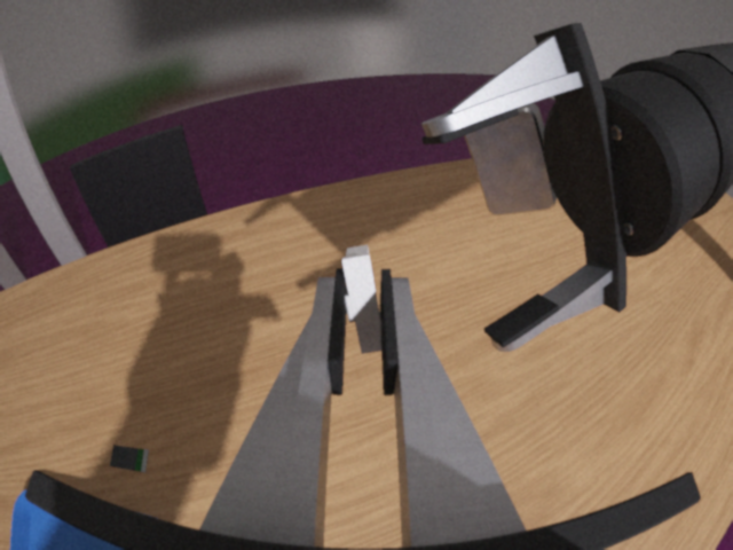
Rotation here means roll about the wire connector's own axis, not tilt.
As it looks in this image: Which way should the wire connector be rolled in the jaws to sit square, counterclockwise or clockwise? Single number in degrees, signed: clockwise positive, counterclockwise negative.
10
